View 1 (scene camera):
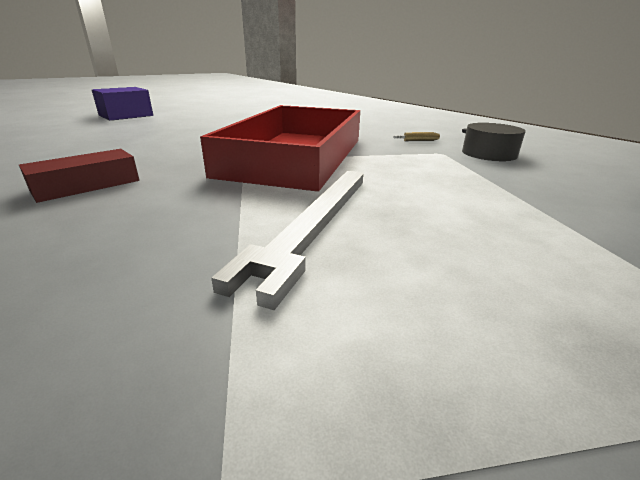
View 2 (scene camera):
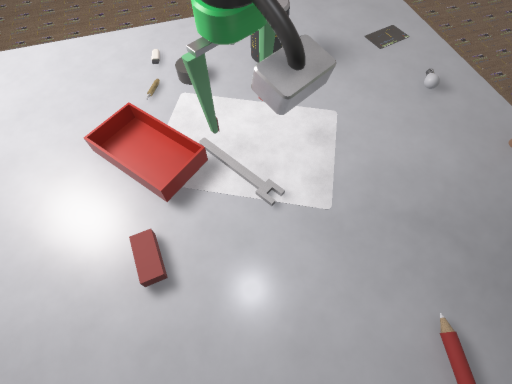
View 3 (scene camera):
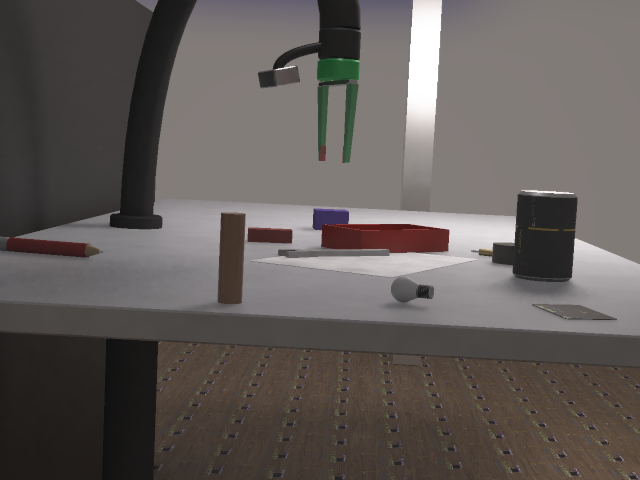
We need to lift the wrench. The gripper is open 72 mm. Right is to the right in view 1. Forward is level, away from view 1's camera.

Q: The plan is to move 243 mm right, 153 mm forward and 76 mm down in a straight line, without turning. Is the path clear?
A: Yes
